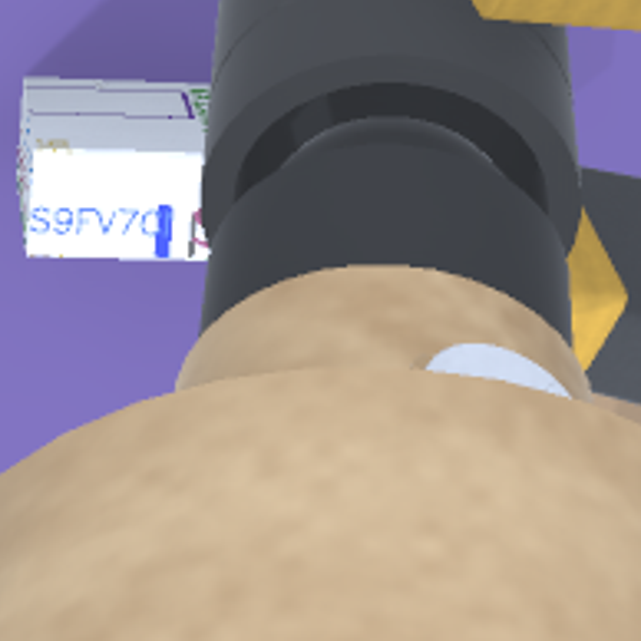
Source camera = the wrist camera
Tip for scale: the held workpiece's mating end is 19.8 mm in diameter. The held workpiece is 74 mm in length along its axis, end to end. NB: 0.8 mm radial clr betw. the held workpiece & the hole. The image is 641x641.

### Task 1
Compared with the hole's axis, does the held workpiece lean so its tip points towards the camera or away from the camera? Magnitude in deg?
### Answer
towards, 2°
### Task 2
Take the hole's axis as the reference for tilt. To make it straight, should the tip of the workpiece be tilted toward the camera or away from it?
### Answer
The tip should be tilted 2° away from the camera.
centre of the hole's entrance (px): (390,208)
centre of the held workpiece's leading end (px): (390,206)
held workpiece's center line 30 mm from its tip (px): (378,553)
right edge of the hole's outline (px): (548,208)
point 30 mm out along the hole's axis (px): (389,544)
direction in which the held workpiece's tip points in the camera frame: [0.01, -0.56, 0.83]
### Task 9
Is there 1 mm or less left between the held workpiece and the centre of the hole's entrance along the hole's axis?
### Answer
yes
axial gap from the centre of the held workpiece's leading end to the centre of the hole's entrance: 0.4 mm
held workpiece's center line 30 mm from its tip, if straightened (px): (389,543)
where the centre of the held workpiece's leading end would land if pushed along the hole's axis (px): (390,201)
